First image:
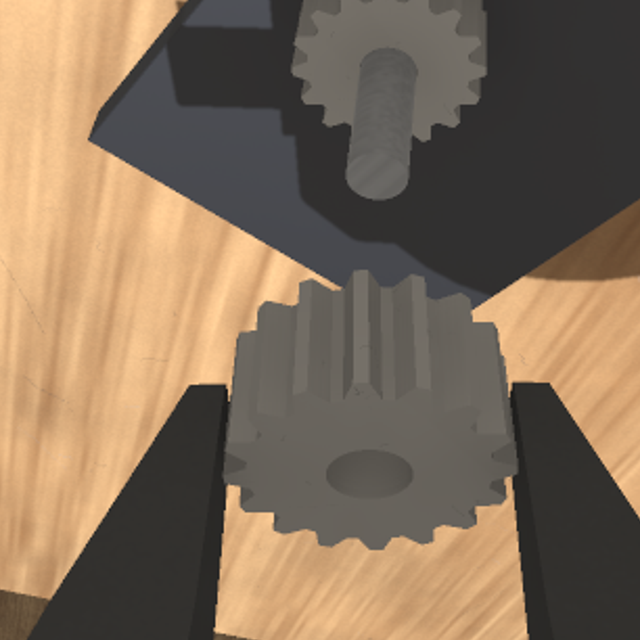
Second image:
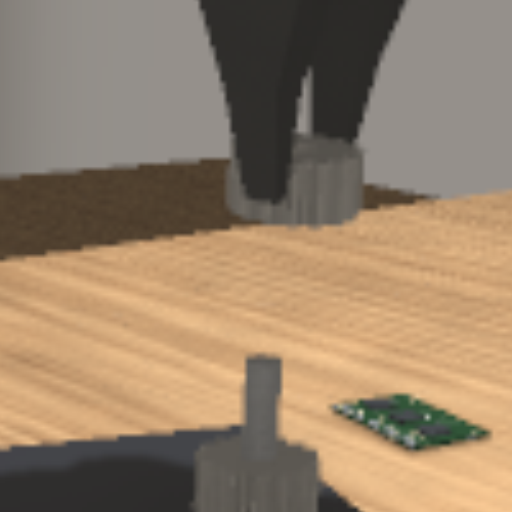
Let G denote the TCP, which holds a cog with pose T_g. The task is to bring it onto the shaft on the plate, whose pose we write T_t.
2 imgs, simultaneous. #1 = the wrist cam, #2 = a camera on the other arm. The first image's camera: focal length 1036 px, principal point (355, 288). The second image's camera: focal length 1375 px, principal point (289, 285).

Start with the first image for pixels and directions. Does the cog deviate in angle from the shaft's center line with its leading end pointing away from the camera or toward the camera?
away
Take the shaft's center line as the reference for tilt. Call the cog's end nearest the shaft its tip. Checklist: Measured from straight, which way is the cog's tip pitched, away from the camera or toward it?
The tip is pitched 3° away from the camera.
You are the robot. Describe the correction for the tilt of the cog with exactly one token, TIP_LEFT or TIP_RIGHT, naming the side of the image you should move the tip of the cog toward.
TIP_RIGHT
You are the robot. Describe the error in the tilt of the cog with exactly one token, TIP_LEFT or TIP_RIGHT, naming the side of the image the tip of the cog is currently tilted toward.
TIP_LEFT
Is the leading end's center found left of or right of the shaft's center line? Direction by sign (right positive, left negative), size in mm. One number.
1.4
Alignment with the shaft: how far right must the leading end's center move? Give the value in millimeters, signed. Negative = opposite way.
-1.4
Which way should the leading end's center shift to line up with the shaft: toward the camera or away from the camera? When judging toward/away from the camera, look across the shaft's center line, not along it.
away
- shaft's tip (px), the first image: (377, 177)
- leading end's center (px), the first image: (368, 364)
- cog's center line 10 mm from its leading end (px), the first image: (369, 436)
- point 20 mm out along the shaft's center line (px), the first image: (366, 281)
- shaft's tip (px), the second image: (264, 359)
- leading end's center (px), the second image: (293, 209)
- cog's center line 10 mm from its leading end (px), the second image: (296, 168)
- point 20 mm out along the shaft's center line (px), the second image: (268, 279)
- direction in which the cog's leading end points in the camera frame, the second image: [-0.07, 0.94, 0.32]
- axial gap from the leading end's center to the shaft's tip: 38.0 mm
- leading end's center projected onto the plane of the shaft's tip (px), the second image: (283, 365)
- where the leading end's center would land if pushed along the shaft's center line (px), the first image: (390, 145)
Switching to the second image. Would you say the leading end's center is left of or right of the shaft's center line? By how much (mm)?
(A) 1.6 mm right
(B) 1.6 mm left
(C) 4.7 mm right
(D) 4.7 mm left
C
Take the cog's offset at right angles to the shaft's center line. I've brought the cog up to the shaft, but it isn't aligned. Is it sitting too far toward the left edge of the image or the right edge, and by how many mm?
The right edge, 4.7 mm
